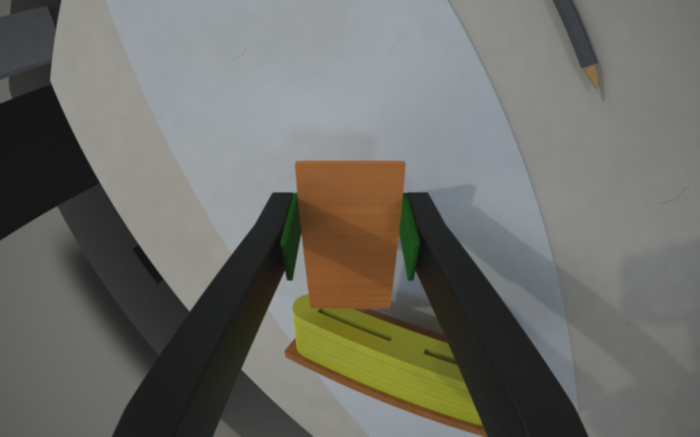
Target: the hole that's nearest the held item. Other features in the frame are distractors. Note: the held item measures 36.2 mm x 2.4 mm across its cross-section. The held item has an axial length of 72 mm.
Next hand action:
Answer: Swing the held item's tail end 3° right and 3° to the far side, pivoting on its tip. Roll it 27° clockwise, as seen from its tail end. Move the held item 2.3 mm right and 6.2 mm to the near side. Then guide it straight in.

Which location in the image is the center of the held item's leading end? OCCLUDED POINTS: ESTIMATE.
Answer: (350, 307)

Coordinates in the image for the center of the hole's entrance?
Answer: (353, 324)

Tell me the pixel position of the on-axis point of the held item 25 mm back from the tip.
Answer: (350, 267)

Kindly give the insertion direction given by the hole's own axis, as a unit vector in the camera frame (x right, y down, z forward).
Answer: [-0.05, 0.85, 0.52]

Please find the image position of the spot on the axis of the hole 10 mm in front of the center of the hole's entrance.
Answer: (355, 309)

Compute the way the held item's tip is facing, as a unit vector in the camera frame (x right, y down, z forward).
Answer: [0.00, 0.83, 0.56]

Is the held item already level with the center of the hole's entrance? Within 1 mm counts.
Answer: No

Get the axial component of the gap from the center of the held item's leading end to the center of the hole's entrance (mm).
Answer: 5.0

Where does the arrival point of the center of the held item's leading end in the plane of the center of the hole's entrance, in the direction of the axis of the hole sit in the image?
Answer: (349, 314)

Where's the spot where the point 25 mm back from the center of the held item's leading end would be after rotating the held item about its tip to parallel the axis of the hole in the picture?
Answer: (353, 265)
